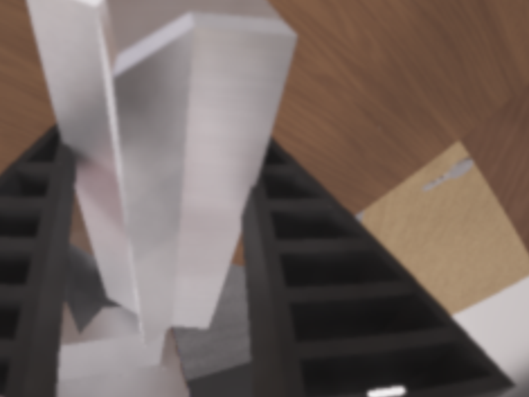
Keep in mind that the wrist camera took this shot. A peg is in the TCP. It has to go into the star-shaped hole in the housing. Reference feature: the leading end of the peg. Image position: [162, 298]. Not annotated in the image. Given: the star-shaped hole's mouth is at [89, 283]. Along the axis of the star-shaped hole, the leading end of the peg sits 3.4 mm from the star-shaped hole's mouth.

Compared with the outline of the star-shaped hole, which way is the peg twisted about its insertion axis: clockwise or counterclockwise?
It's twisted clockwise.

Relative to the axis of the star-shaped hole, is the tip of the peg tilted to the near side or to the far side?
Far side

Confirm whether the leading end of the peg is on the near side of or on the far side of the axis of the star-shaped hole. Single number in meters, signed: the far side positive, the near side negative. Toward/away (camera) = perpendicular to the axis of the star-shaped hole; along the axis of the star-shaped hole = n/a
-0.0086

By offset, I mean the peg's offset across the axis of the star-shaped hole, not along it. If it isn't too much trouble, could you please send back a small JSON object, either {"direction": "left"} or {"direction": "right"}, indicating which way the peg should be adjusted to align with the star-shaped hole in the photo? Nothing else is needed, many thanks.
{"direction": "left"}

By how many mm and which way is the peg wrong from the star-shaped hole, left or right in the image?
26.9 mm right

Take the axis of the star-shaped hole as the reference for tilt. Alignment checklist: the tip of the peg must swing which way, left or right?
left
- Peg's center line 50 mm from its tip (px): [163, 244]
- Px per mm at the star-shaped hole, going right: 2.7
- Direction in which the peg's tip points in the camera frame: [0.01, 0.57, 0.82]
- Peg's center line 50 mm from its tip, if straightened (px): [171, 227]
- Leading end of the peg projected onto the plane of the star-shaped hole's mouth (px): [162, 302]
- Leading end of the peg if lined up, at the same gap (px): [88, 279]
